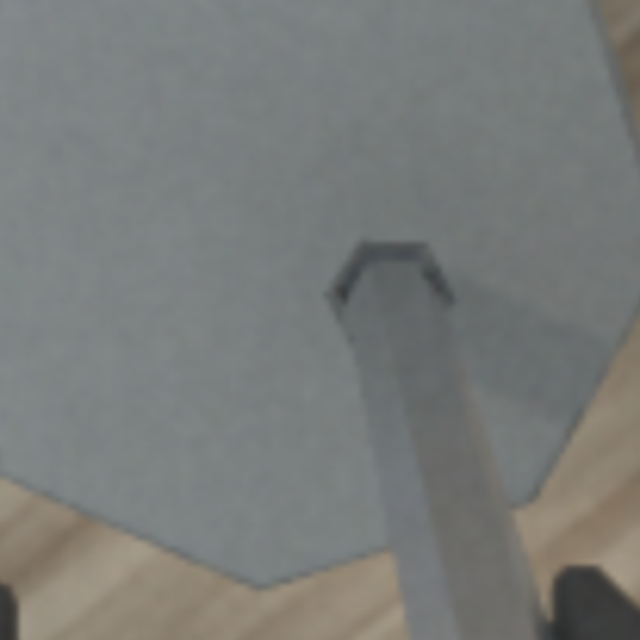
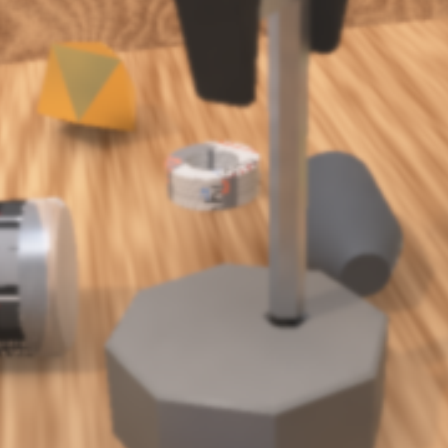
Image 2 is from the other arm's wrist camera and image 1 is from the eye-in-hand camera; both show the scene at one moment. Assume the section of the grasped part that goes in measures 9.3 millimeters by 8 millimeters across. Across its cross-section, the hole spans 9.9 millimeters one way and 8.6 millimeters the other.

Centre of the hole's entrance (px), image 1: (389, 297)
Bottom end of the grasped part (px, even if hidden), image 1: (392, 301)
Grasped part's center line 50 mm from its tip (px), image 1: (449, 514)
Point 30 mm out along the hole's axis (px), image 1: (418, 411)
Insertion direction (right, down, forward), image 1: [0.04, -0.23, 0.97]
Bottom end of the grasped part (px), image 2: (286, 312)
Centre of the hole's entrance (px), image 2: (286, 316)
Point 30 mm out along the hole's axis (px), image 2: (287, 213)
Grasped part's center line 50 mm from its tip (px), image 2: (288, 132)
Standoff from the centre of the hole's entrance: 1.3 mm
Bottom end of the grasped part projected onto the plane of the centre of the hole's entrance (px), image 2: (286, 316)
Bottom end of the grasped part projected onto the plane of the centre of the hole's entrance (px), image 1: (391, 297)
